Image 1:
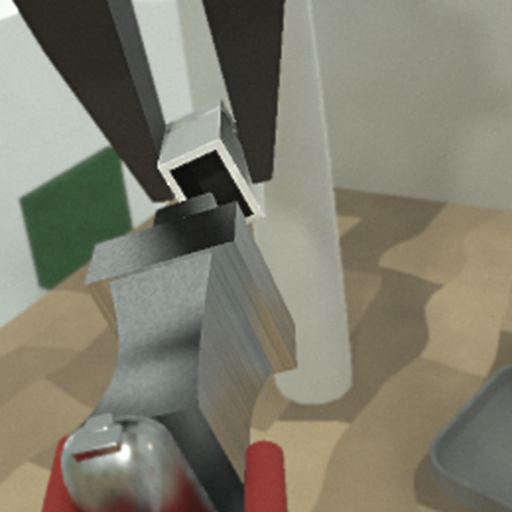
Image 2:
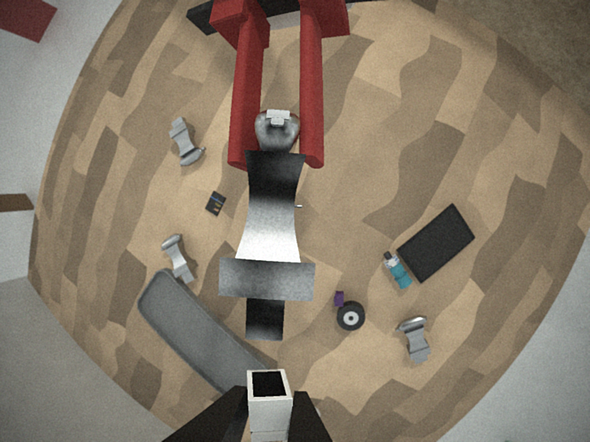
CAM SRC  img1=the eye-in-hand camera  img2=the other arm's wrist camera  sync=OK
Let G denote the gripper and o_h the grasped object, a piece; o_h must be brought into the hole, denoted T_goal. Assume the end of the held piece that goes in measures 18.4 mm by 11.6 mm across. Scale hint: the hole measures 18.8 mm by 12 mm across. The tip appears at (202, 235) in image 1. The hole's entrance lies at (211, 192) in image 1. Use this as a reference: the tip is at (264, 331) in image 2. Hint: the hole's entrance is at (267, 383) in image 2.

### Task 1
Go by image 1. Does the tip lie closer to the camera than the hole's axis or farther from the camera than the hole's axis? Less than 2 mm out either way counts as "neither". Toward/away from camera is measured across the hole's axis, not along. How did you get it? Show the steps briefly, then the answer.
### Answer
Image 1: tip at (202, 235), hole at (211, 192)
Image 2: tip at (264, 331), hole at (267, 383)
Let g be the gap along the axis, d the offset away from image 1's camera, and s the offset to the right in image 1
s ≈ -1.5 mm
In image 1 it looks 8.4 mm out along the axis: 0.5 g + 0.86 d + 0.01 s = 8.4
In image 2 it looks 18.1 mm out along the axis: 0.84 g + 0.49 d + 0.25 s = 18.1
Solving: g = 24.6 mm, d = -4.5 mm
=> Closer
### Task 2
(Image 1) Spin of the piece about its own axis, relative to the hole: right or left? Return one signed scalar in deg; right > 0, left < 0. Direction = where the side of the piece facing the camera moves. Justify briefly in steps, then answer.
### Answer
Across its tip, its midline runs from (176, 242) to (228, 227)
Matched to the hole, that would run from (177, 244) to (227, 225)
So it's rolled about 5° right
=> 5
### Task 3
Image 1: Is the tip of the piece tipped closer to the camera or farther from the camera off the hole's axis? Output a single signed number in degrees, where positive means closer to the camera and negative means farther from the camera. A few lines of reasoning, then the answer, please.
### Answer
If it were straight, the piece would be seen about 33° from end-on
It's seen about 37° from end-on
Its tail end leans 37 - 33 = 4° farther from the camera, so its tip points closer to the camera
=> 4
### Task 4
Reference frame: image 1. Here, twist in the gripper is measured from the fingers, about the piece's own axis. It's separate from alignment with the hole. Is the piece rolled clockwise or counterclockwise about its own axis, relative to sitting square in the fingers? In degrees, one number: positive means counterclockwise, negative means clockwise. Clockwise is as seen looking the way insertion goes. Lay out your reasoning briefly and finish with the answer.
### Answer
Across its tip, its midline runs from (176, 242) to (228, 227)
Square in the fingers, that would run from (174, 234) to (230, 236)
So it's rolled about 22° counterclockwise
=> 22
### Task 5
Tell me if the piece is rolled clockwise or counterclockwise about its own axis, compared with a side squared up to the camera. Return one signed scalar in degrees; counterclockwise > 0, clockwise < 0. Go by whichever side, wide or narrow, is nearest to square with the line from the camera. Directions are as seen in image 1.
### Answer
28
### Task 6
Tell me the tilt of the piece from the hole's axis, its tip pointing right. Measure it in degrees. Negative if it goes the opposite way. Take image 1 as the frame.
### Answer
2
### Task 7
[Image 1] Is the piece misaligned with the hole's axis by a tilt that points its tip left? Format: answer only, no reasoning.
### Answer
No
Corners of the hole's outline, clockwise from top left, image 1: (168, 170), (215, 149), (254, 214), (207, 234)
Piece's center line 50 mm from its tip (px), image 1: (179, 444)
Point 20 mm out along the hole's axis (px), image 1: (209, 242)
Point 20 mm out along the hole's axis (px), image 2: (267, 338)
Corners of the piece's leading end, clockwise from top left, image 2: (250, 322), (280, 324), (281, 341), (246, 339)
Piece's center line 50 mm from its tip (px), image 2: (273, 184)
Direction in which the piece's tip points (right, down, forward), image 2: [-0.06, 1.00, -0.06]
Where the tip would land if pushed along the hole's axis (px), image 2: (266, 390)
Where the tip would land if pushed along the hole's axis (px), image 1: (206, 174)
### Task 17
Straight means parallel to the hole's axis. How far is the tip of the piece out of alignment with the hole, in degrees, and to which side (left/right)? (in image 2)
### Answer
3 degrees, left
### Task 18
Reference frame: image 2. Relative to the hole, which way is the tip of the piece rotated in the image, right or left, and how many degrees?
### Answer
Left, 3 degrees
